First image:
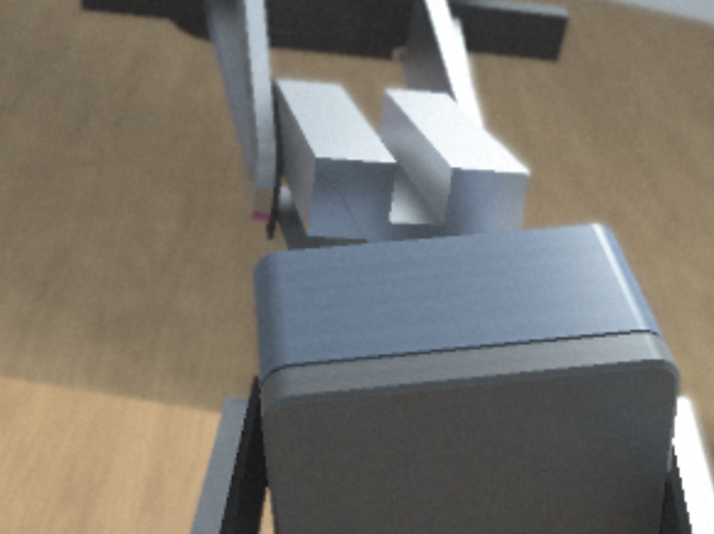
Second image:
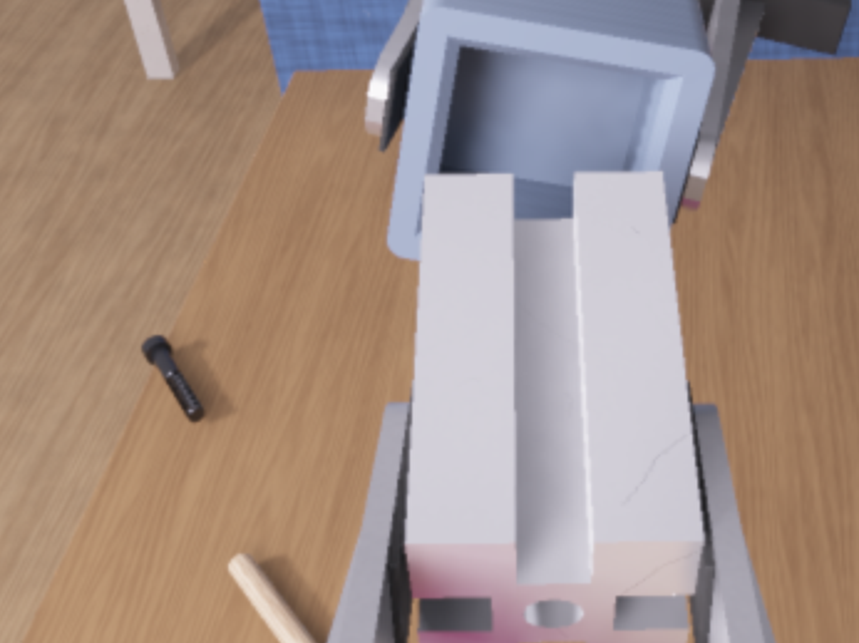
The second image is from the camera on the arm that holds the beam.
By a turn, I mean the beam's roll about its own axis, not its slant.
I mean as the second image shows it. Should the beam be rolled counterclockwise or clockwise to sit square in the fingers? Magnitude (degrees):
counterclockwise, 0.4 deg
